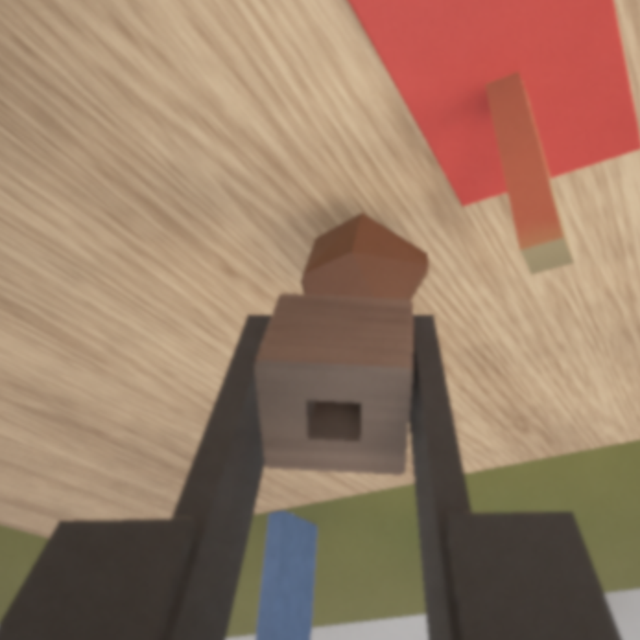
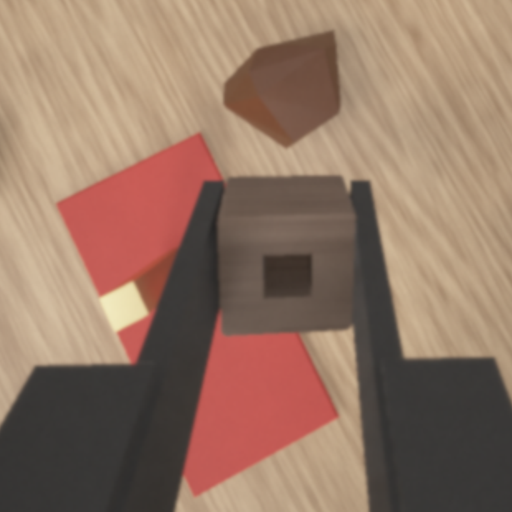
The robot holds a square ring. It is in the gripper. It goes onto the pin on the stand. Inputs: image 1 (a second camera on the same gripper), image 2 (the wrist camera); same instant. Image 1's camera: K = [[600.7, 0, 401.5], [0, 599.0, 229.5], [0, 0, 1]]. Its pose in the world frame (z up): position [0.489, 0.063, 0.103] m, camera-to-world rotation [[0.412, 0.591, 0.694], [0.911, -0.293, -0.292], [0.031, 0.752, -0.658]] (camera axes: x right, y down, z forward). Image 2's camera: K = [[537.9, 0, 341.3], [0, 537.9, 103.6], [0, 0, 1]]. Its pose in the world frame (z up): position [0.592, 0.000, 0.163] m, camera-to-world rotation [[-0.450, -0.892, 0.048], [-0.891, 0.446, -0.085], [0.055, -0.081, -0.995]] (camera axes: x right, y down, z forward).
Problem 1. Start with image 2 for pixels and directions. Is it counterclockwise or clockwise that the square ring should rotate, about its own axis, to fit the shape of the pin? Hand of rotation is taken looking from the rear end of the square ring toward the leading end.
counterclockwise
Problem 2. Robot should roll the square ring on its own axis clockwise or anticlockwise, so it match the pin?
anticlockwise
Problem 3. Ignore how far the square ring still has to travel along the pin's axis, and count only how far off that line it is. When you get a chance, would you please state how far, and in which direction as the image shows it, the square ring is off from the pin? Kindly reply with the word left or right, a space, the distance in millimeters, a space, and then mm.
right 36.8 mm
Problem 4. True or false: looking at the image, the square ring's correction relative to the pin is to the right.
False
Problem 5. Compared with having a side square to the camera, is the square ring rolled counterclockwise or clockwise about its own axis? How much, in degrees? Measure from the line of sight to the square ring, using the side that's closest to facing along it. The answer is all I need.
clockwise, 2 degrees
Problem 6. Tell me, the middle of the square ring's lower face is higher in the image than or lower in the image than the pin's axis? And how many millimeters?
higher, 18.4 mm
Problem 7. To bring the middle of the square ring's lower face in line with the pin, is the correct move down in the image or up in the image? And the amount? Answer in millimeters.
down, 18.4 mm
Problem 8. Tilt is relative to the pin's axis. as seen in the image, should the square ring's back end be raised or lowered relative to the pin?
it should be raised.
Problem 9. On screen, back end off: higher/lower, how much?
Lower, 20°
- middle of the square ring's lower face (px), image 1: (345, 348)
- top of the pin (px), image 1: (547, 256)
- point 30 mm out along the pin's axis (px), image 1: (585, 413)
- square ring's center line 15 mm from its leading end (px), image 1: (336, 405)
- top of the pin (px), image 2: (123, 306)
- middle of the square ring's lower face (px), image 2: (285, 227)
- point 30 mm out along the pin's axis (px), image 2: (62, 358)
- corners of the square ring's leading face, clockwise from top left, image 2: (226, 175), (344, 174), (340, 275), (229, 280)
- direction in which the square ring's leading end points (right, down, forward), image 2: [-0.12, -0.26, 0.96]
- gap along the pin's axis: 7.9 mm
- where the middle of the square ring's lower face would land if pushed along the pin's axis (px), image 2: (287, 222)
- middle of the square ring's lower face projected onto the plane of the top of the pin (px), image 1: (347, 313)
